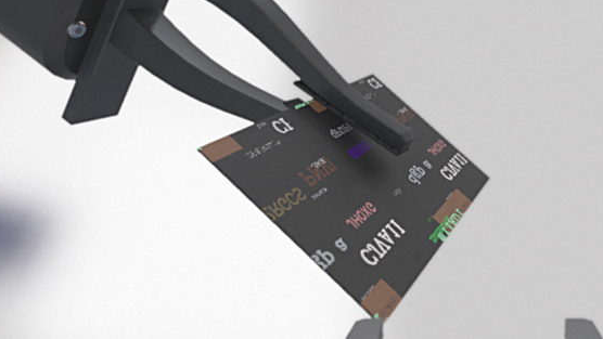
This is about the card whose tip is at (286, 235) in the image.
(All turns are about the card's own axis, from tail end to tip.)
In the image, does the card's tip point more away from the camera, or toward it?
toward
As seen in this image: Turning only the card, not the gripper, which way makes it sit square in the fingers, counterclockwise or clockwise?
counterclockwise
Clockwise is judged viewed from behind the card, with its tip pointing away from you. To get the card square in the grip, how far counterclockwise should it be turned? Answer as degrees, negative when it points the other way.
-10
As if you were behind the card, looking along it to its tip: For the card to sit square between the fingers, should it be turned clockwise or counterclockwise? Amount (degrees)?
clockwise, 10 degrees
